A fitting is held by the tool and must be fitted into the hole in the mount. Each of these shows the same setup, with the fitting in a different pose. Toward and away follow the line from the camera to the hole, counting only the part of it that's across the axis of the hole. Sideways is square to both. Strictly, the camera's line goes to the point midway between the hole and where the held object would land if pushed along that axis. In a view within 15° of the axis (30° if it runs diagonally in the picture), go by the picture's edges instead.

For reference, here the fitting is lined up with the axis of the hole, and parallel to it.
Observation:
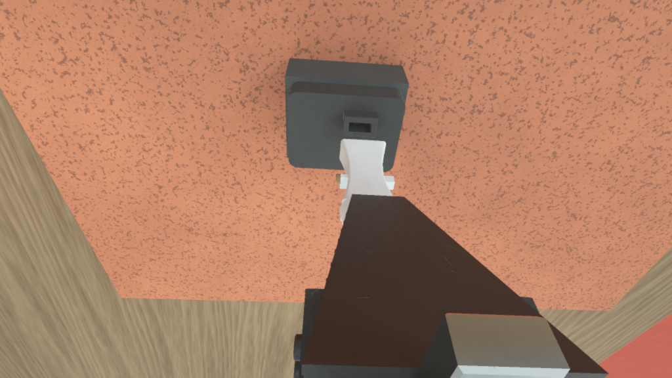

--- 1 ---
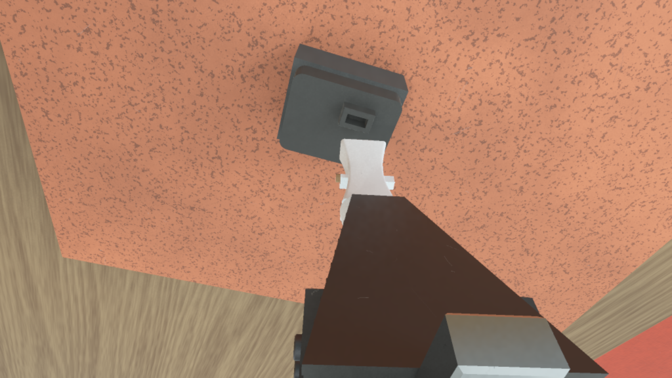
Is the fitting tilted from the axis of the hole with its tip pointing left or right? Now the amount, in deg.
left, 2 degrees
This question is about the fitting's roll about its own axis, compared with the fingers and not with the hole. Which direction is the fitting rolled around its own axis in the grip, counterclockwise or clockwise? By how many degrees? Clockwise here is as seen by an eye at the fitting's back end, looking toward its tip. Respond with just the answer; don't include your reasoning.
0 degrees

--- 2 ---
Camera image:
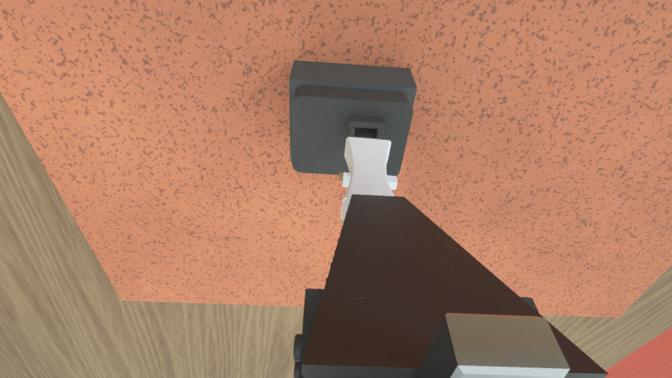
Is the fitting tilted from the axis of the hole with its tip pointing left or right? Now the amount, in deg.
right, 2 degrees
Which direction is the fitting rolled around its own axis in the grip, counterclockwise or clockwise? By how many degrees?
0 degrees

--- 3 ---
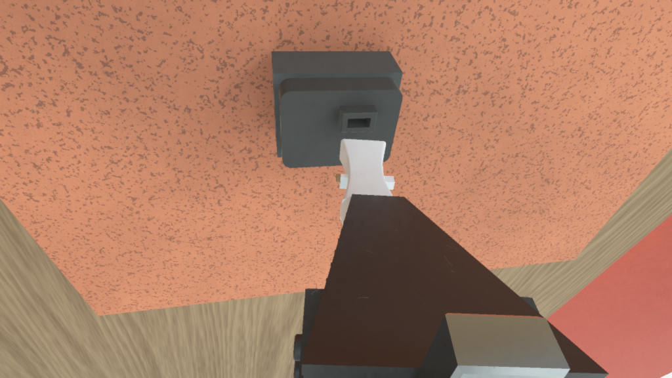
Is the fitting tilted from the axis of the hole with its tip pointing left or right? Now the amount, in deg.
right, 7 degrees
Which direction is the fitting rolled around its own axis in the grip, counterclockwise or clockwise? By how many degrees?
0 degrees

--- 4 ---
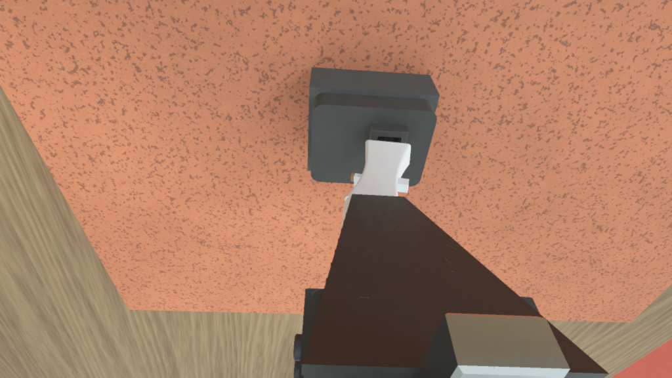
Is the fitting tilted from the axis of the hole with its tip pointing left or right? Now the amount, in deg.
right, 14 degrees
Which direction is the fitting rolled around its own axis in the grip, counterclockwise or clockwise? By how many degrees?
counterclockwise, 7 degrees

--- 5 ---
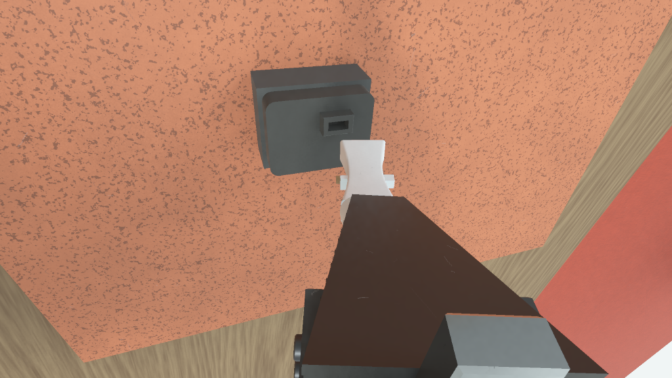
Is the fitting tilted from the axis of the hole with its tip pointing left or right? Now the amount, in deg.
right, 15 degrees
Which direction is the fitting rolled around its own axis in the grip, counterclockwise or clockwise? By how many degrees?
counterclockwise, 4 degrees

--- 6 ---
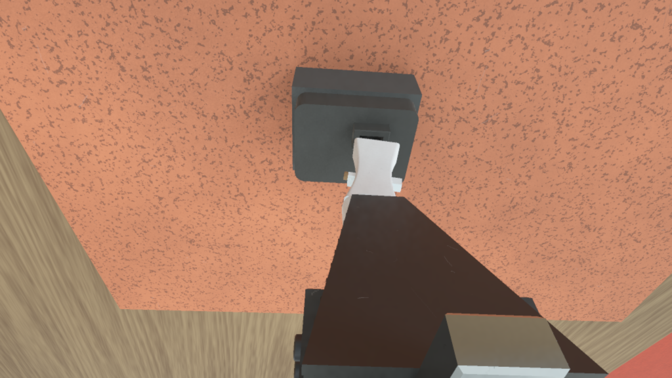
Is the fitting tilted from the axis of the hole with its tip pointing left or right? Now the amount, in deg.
right, 8 degrees
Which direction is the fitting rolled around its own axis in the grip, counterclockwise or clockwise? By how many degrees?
0 degrees

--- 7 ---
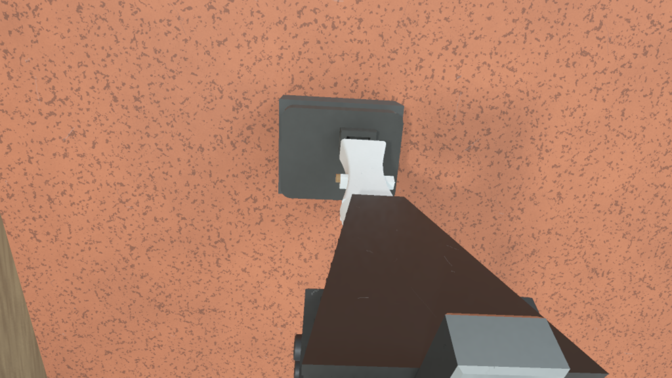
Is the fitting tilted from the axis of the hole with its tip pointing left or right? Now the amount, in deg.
right, 3 degrees
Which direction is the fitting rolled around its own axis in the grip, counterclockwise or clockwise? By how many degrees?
0 degrees
